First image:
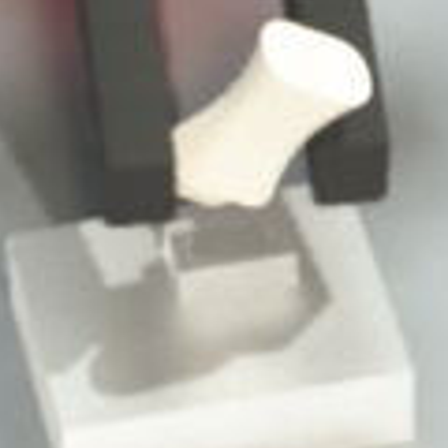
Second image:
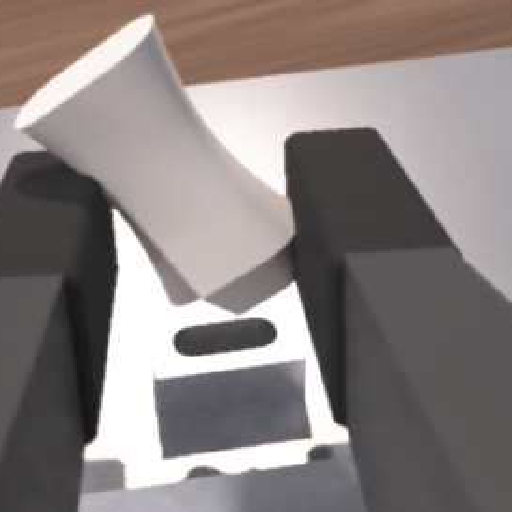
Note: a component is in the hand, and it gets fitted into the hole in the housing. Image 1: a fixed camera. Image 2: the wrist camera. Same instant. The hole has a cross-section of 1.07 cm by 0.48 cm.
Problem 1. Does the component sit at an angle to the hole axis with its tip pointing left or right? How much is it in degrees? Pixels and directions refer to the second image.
Right, 33°

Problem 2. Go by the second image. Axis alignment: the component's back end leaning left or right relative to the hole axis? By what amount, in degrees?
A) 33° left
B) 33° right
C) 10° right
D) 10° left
A

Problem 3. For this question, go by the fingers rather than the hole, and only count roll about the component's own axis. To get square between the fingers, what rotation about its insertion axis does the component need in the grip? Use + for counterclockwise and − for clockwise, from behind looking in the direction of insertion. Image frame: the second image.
3°

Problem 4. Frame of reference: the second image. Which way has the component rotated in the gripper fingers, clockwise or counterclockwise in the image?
Clockwise

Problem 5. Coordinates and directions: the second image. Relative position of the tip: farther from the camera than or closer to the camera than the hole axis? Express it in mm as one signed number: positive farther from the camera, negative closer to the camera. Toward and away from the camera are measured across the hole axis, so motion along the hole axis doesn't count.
-1.6

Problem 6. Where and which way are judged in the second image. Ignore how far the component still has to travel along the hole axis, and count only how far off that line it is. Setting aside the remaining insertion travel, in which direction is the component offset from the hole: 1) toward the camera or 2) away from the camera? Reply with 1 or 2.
1

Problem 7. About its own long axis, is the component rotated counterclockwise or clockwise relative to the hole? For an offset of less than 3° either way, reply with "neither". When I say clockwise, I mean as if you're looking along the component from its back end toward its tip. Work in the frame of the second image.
Clockwise

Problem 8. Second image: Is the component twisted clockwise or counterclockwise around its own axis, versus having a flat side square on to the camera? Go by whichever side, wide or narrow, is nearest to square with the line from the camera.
Clockwise

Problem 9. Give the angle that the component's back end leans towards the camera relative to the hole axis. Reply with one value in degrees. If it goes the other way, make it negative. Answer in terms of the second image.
-9

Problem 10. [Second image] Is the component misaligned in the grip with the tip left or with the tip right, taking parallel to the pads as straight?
Right
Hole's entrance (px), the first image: [230, 238]
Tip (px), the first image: [195, 191]
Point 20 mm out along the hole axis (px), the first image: [226, 116]
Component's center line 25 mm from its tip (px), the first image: [307, 73]
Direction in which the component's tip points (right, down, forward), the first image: [-0.52, 0.53, 0.67]
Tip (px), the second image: [264, 294]
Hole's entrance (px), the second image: [224, 336]
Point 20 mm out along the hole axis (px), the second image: [215, 170]
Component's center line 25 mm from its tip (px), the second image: [98, 90]
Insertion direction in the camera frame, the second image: [0.06, 0.77, 0.63]
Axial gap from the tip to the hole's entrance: 6.8 mm
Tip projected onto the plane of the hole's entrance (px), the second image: [265, 346]
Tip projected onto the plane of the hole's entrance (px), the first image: [196, 232]

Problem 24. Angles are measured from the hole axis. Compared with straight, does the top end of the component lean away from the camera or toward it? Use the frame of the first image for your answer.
toward

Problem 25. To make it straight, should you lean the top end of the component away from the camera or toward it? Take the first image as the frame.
away
